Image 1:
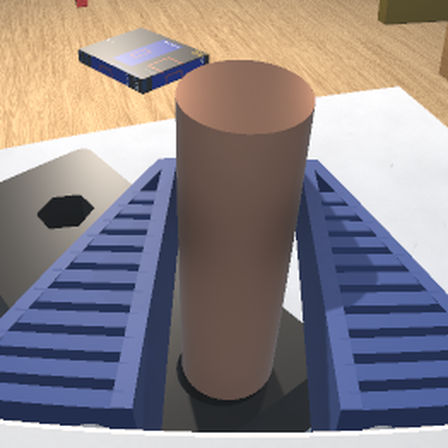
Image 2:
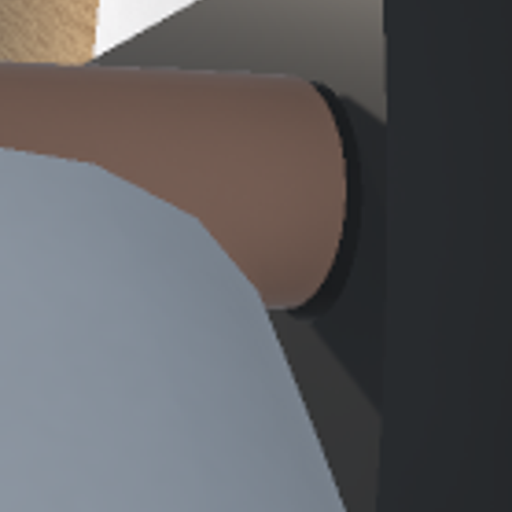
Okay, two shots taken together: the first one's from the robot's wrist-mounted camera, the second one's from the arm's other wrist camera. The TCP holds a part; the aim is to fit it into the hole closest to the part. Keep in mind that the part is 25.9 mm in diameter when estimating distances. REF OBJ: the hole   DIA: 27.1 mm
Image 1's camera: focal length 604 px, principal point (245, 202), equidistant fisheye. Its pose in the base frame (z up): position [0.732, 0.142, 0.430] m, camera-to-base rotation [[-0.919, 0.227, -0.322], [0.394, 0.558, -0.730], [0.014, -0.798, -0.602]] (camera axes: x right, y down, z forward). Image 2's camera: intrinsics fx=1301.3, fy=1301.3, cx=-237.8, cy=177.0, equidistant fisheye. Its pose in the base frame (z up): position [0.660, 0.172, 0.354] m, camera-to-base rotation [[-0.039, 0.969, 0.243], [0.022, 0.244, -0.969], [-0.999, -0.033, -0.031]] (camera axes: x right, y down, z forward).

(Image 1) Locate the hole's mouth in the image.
(222, 367)
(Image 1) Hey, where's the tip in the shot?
(227, 360)
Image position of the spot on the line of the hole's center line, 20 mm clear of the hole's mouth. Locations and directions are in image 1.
(221, 322)
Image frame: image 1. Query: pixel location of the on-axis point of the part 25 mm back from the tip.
(230, 307)
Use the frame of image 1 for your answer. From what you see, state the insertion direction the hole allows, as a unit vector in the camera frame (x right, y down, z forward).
[-0.01, 0.80, 0.60]
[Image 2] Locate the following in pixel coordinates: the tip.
(283, 191)
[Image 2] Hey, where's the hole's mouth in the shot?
(306, 201)
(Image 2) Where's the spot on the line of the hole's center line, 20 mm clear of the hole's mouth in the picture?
(142, 196)
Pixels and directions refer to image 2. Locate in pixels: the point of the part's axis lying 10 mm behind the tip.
(205, 190)
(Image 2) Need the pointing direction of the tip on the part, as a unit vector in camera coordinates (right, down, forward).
[0.99, 0.02, 0.13]
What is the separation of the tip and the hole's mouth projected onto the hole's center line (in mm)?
3
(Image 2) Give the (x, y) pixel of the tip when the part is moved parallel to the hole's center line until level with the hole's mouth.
(310, 192)
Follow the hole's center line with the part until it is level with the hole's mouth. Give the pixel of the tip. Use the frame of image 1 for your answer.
(227, 367)
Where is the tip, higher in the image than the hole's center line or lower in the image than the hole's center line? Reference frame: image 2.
Higher
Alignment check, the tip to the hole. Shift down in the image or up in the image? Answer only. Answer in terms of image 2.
Down
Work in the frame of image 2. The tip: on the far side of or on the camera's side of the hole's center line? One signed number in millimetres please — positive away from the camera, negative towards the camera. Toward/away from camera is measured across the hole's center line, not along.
-1
